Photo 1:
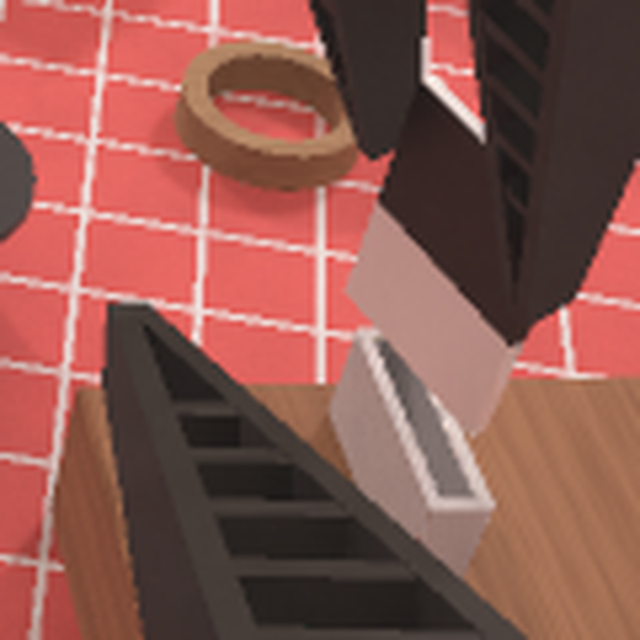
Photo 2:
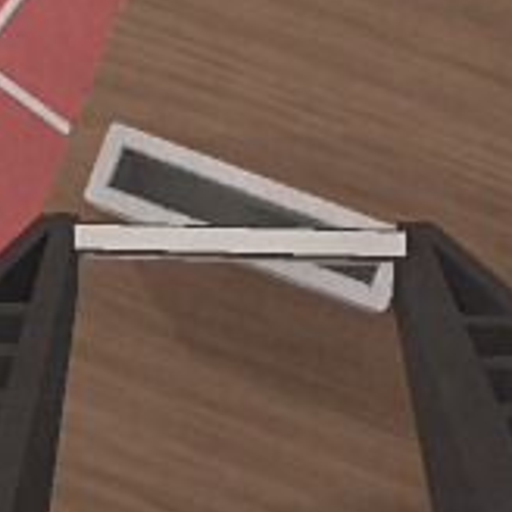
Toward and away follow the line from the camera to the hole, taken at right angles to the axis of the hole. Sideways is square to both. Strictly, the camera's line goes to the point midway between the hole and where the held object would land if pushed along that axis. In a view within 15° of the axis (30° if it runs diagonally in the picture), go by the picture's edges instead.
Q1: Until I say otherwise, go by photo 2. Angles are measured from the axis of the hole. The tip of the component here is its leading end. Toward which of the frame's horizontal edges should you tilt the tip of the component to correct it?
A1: Toward the bottom edge

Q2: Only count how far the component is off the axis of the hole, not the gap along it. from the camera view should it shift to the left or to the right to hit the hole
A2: to the right

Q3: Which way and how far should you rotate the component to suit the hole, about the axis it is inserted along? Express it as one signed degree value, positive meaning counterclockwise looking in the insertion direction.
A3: -19°

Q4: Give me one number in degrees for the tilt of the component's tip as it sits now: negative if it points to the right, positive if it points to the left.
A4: +3°

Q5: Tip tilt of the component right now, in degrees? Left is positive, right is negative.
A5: +3°

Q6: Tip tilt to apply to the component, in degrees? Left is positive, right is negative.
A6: -3°

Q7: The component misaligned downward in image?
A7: Yes

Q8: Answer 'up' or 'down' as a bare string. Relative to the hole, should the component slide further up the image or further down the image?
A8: up

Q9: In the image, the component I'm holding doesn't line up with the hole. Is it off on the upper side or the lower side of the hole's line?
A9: lower
